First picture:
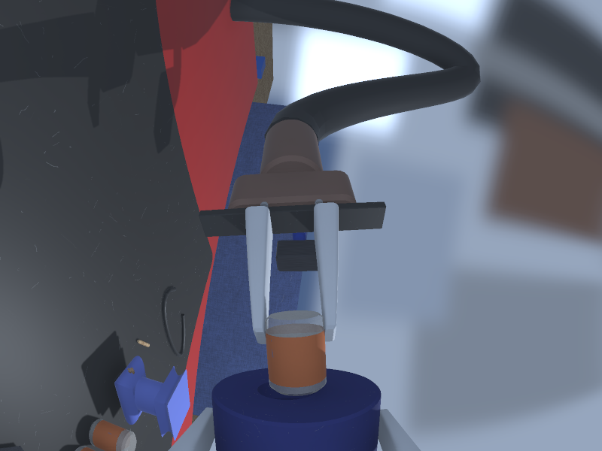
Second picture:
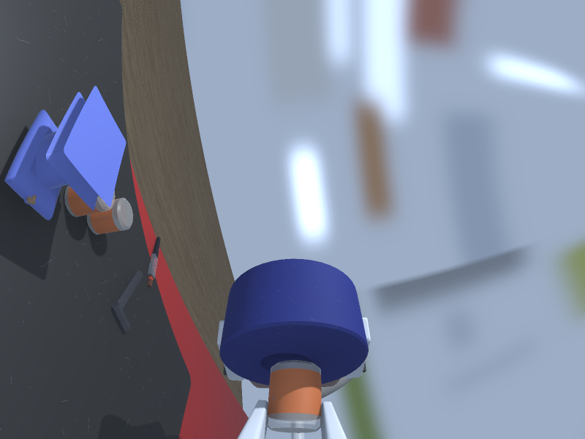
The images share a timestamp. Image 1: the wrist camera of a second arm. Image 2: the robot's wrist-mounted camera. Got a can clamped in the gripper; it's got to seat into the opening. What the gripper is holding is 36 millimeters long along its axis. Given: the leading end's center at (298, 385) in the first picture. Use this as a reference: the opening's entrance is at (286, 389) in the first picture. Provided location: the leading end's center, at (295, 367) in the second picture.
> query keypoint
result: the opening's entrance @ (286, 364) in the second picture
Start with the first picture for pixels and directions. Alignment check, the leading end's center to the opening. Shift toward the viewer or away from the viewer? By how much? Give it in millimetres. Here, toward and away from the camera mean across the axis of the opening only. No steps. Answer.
Away, 0.2 mm
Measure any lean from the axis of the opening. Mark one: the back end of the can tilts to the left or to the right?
left
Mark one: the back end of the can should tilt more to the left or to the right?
right
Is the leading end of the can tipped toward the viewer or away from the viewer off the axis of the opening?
Away
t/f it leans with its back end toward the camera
true
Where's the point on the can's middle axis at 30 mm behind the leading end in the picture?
(294, 326)
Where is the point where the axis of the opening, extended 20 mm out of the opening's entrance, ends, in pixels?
(286, 350)
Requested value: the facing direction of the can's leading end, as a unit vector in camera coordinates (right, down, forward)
[0.05, 0.99, -0.11]
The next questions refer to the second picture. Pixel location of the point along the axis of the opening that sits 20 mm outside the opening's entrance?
(286, 397)
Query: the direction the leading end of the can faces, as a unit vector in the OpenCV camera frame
[0.03, -0.66, 0.75]
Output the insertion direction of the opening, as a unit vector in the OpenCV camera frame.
[-0.01, -0.59, 0.81]
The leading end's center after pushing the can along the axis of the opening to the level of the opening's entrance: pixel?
(295, 364)
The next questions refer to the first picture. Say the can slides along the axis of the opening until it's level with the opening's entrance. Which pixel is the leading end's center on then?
(298, 389)
